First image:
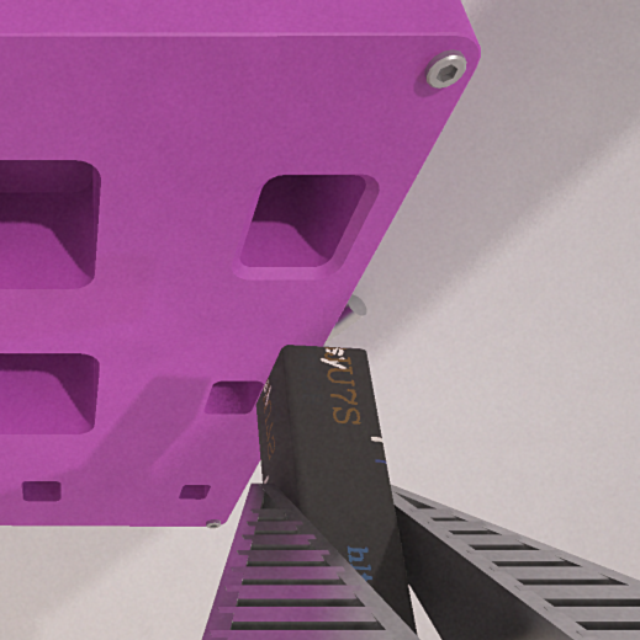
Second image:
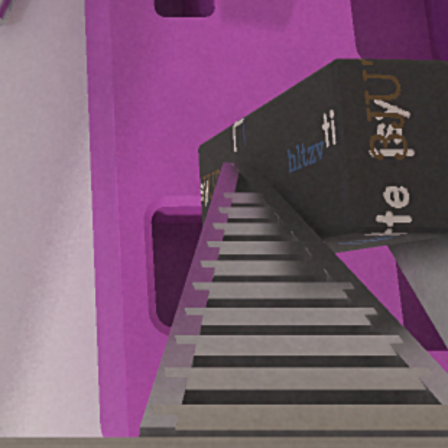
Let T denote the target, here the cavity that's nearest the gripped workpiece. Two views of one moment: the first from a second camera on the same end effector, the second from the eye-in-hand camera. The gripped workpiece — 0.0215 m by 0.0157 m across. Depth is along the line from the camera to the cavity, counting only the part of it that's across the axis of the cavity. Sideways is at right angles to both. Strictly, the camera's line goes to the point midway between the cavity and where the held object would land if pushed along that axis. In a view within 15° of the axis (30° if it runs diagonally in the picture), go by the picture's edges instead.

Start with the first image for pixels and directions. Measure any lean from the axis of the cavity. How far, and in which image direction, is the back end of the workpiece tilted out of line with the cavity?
2° to the left
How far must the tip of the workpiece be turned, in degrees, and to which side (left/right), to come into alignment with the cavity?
2 degrees, left
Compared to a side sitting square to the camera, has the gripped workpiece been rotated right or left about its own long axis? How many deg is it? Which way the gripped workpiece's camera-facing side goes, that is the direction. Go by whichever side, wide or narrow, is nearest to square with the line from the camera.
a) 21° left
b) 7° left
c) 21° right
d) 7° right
c
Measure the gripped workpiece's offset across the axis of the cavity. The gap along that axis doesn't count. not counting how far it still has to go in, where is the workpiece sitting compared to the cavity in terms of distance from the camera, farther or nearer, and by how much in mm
farther, 8.0 mm
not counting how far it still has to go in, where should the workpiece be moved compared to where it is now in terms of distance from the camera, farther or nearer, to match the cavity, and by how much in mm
nearer, 8.0 mm
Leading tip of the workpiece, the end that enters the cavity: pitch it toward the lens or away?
Toward the lens
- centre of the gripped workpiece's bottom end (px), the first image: [307, 377]
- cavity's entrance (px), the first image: [300, 231]
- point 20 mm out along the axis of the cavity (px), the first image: [316, 309]
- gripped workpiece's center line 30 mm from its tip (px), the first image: [325, 517]
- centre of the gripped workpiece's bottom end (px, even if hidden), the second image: [242, 201]
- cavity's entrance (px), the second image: [202, 264]
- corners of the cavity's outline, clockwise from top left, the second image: [152, 205], [244, 204], [254, 327], [158, 327]
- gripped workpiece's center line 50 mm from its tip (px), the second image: [381, 150]
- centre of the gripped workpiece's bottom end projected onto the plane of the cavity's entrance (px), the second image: [201, 223]
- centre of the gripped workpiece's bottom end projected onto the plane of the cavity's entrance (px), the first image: [286, 261]
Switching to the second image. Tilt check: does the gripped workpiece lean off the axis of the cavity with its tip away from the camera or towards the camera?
towards
